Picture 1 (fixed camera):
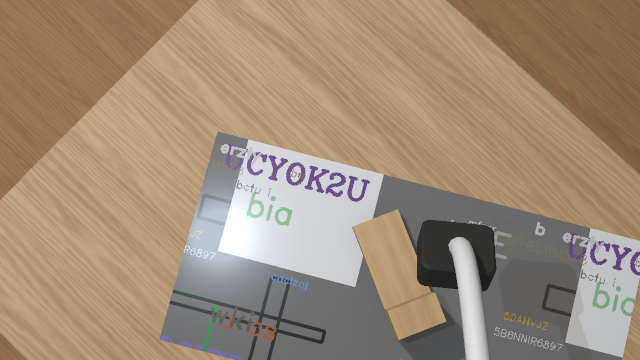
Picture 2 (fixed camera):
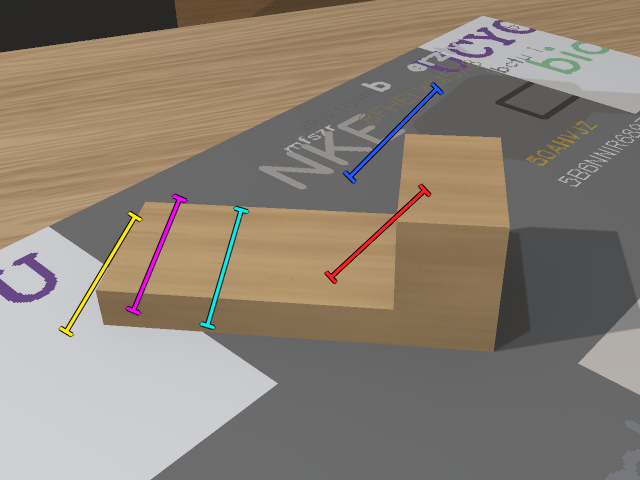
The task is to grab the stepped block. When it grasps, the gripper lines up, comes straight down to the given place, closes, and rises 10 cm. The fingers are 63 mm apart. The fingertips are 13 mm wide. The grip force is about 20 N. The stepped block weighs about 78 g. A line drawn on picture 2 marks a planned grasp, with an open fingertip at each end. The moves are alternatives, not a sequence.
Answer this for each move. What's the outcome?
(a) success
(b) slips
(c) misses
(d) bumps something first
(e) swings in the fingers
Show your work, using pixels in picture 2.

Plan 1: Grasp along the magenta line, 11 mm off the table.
Open fingertips: (133, 310) and (179, 198)
Way in: clear.
The fingers overlap it by 3 mm from their tips.
Width at the pads: 50 mm
Once gripped, the pads press on it head-on.
Weight: about 78 g
Center of mass: (353, 253), 65 mm horizontally from the middle of where it's gripped
The pads can hold that.
Answer: a

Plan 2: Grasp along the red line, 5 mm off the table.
Open fingertips: (330, 277) and (424, 190)
Way in: a finger hits the stepped block at (313, 251).
Answer: d

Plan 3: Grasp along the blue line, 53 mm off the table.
Open fingertips: (349, 177) and (436, 88)
Way in: clear.
Between the pads: nothing. They close 8 mm short of it.
Answer: c
